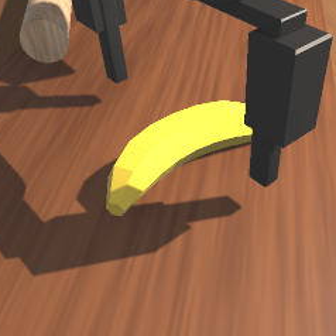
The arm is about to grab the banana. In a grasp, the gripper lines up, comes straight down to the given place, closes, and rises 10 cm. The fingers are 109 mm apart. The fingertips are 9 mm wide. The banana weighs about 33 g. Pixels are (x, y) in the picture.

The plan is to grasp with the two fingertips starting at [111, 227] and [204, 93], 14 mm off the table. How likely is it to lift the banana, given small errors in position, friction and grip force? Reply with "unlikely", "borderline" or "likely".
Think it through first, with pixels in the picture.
Way in: clear.
The fingers overlap it by 9 mm from their tips.
They meet a corner or a slope.
That's too steep for friction to hold.
Answer: unlikely
